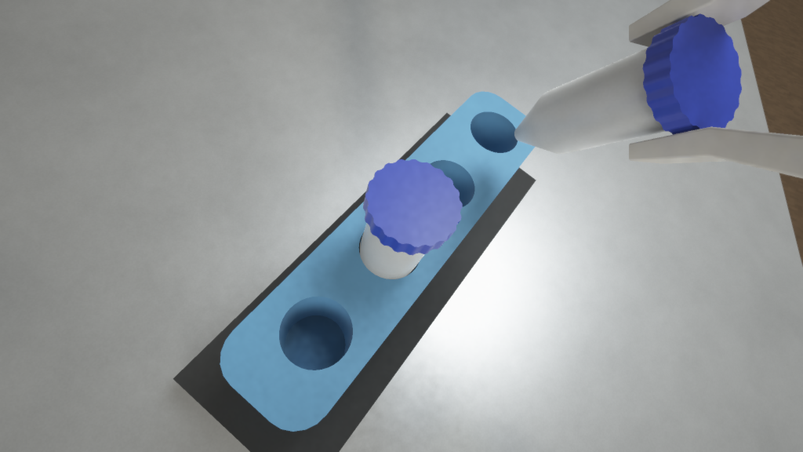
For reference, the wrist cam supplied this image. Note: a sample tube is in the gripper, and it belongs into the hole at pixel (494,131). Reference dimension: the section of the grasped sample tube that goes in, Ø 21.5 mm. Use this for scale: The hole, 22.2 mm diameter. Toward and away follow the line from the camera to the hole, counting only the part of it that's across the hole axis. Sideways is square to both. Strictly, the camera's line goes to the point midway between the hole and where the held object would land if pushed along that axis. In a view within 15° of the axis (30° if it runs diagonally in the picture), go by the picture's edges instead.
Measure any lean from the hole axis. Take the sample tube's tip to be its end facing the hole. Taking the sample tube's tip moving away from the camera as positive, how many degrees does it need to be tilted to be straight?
-13°

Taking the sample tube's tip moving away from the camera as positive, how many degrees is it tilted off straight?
13°

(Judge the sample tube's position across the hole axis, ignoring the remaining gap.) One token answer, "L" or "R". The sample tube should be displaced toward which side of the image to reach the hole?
L

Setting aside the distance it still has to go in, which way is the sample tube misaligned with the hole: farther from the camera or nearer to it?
Nearer

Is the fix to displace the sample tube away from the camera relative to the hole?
Yes

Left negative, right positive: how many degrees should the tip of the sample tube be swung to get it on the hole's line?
23°
